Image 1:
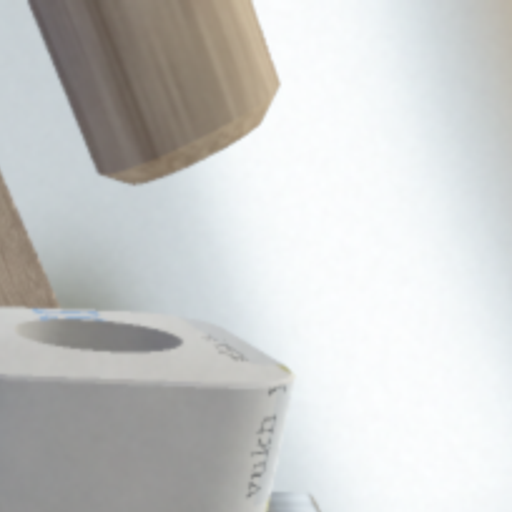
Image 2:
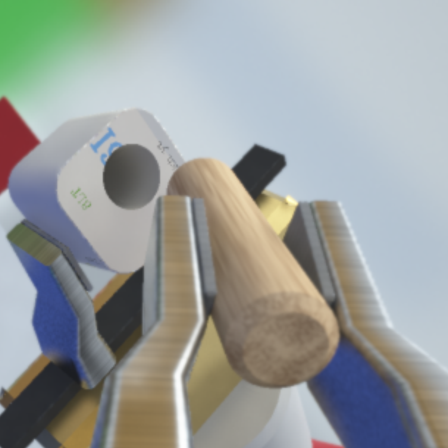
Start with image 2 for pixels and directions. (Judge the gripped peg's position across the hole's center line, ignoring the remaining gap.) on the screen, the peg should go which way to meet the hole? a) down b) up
b
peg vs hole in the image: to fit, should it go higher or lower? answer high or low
high
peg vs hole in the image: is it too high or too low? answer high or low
low
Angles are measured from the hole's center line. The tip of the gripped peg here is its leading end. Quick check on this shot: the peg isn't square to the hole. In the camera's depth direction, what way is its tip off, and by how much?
Away from the camera, 24°
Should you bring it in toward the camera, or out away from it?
In toward the camera
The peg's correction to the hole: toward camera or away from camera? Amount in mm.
Toward camera, 7.6 mm.
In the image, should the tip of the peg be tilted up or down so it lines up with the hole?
down
